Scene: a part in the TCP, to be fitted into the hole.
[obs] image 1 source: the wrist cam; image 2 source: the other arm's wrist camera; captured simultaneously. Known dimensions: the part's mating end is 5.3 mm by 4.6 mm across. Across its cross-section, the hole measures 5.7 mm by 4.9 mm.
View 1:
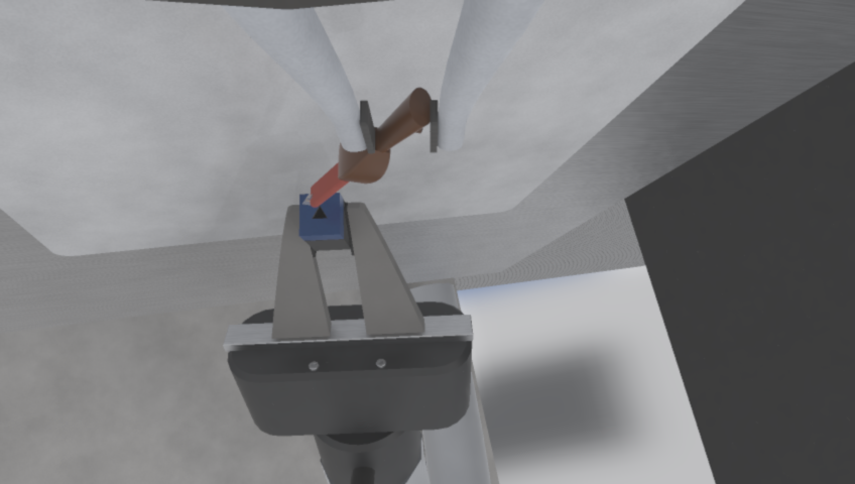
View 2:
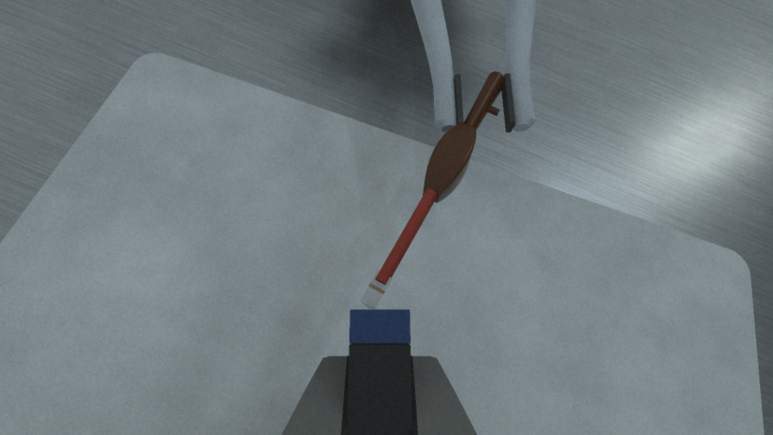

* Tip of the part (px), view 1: [308, 201]
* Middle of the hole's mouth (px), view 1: [319, 214]
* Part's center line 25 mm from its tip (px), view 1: [329, 183]
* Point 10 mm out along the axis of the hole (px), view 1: [314, 207]
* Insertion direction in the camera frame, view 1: [0.01, 0.20, 0.98]
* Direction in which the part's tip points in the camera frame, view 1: [-0.48, 0.19, 0.86]
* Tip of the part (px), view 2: [367, 306]
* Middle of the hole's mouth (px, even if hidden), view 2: [380, 314]
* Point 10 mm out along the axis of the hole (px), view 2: [380, 280]
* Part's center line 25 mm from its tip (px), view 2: [406, 237]
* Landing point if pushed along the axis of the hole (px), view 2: [367, 316]
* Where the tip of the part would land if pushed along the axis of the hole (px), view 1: [310, 203]
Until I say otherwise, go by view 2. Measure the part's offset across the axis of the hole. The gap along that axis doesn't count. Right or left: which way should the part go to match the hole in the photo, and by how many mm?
Right, 3.7 mm
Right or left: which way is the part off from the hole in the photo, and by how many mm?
Left, 3.7 mm
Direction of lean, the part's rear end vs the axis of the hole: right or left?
Right
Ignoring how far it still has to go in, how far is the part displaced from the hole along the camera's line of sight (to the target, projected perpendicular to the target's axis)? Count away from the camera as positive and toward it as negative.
+4.6 mm
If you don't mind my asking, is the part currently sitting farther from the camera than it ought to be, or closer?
farther
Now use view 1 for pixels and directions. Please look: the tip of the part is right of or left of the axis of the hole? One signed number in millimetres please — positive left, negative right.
4.0
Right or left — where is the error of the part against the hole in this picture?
Left
